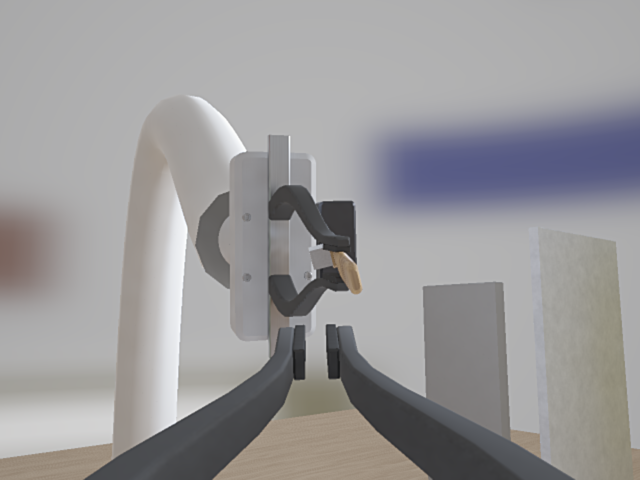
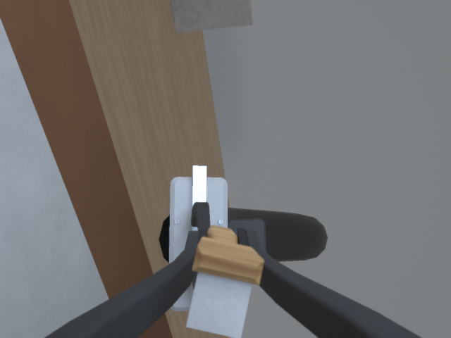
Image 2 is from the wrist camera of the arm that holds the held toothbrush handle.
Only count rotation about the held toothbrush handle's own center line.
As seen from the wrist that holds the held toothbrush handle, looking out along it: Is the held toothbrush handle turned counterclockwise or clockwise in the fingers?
clockwise
